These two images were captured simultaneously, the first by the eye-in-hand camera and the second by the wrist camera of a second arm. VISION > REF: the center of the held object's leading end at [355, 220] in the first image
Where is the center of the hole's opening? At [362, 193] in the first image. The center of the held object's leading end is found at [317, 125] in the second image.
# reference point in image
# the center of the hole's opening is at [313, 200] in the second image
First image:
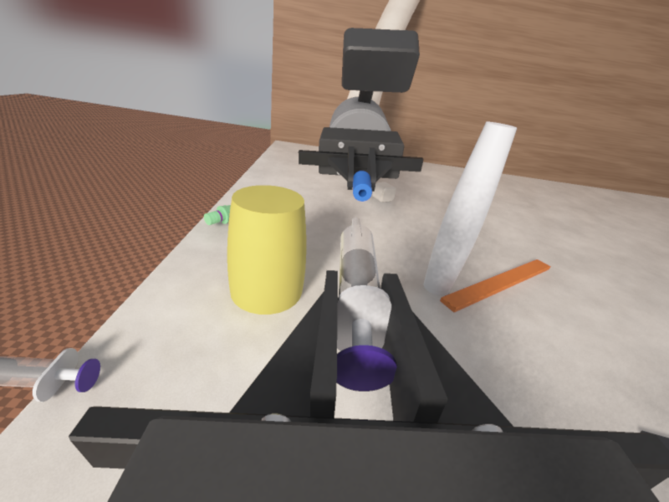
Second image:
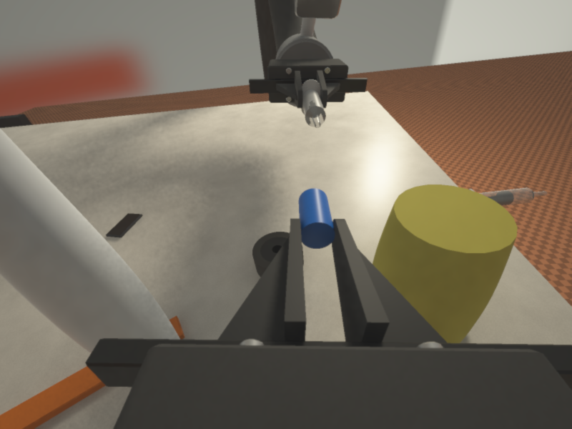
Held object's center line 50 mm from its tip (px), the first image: [359, 292]
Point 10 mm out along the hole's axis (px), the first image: [363, 199]
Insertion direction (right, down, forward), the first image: [0.05, -0.57, 0.82]
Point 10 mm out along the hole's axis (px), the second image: [311, 188]
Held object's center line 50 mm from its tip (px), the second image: [311, 103]
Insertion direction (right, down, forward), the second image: [-0.02, 0.58, -0.82]
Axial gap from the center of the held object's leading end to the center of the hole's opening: 62.5 mm
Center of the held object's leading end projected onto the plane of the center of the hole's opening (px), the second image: [330, 171]
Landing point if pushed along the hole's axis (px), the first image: [354, 172]

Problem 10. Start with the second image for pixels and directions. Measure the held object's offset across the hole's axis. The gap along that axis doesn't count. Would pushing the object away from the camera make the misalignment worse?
No

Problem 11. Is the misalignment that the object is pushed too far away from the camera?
No

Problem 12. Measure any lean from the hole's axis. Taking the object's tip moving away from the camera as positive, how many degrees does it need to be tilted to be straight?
-2.1°

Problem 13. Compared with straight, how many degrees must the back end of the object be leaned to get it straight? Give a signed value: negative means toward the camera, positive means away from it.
+2.1°

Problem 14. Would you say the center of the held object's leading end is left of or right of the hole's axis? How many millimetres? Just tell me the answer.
Right, 9.4 mm

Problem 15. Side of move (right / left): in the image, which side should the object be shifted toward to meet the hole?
Left

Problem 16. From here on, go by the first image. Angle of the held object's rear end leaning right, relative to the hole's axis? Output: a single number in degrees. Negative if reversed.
0.9

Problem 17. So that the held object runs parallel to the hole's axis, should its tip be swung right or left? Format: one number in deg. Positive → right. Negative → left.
0.9

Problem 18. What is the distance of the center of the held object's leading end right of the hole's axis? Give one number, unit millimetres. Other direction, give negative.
-4.3

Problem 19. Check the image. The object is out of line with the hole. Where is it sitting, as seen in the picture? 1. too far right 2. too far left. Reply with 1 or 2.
2
